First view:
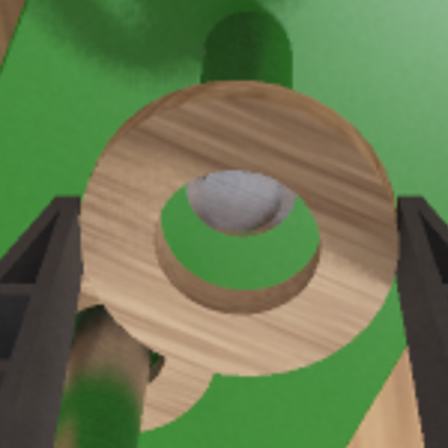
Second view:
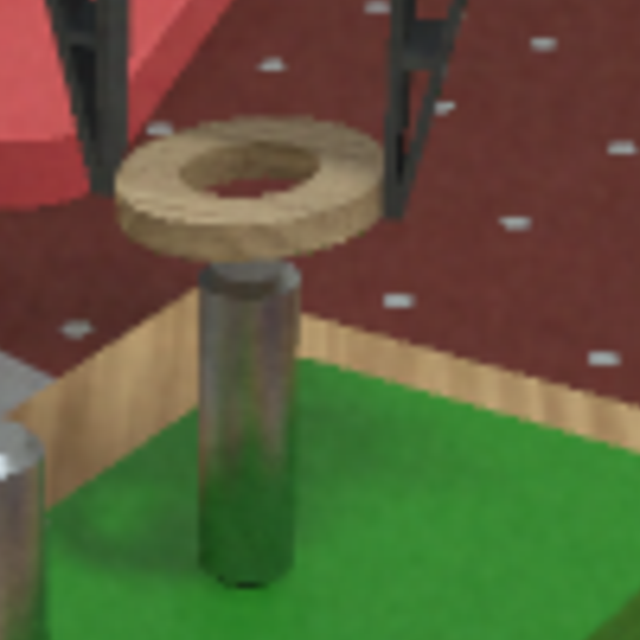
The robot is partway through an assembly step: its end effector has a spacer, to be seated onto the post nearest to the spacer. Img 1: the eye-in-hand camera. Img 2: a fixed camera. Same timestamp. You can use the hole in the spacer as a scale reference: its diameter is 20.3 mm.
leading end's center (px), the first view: (241, 221)
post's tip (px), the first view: (241, 196)
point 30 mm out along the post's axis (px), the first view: (235, 327)
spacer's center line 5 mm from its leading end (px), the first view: (237, 242)
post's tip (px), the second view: (249, 265)
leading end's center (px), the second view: (252, 205)
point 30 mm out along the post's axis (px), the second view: (251, 71)
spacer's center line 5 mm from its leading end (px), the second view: (250, 173)
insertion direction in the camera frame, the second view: [0.06, 0.86, 0.51]
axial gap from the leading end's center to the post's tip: 8.9 mm
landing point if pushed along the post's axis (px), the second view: (251, 261)
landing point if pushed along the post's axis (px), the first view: (242, 187)

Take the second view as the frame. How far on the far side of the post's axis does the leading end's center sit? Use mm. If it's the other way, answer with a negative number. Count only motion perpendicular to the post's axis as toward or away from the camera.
1.3

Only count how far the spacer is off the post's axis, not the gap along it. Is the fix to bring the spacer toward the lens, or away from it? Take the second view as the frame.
Toward the lens, 1.3 mm.

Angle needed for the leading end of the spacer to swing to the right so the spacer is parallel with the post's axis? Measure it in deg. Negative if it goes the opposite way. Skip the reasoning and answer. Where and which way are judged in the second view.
-4
